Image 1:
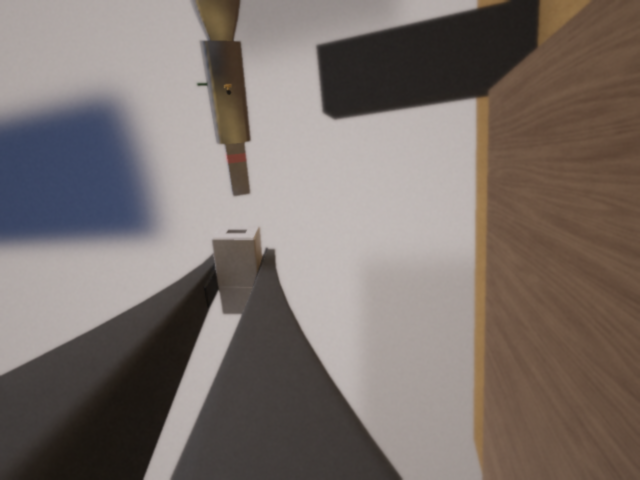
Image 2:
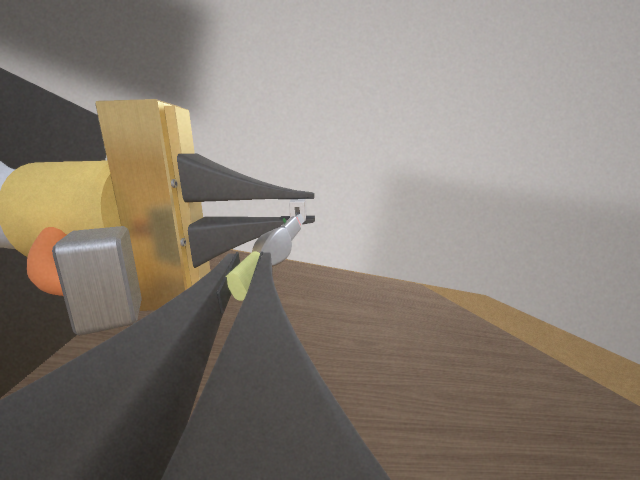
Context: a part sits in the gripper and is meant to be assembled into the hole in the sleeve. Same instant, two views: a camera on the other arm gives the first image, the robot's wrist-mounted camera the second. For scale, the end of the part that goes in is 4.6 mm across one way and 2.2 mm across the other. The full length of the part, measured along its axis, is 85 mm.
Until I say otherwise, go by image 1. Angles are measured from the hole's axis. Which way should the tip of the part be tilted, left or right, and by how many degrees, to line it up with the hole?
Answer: Left, 1.9 degrees
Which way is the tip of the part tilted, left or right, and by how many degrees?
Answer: Right, 1.9 degrees
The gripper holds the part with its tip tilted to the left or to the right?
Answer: The tip is tilted to the right.
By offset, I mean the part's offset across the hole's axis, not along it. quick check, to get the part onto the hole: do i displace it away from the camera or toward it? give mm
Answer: toward the camera, 1.9 mm
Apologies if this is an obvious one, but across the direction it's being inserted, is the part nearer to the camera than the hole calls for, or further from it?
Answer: further
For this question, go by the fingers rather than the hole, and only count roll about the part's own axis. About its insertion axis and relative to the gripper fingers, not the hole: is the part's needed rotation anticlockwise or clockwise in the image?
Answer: clockwise
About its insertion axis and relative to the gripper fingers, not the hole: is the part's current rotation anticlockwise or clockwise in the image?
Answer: anticlockwise
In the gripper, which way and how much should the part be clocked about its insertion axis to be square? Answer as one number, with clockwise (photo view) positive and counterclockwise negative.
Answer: 23.6°
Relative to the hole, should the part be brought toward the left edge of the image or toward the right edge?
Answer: It should be brought toward the left edge.
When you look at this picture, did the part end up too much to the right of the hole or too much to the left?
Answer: right
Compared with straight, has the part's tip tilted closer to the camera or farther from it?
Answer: Farther from the camera.
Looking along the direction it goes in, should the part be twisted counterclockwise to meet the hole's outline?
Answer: No.
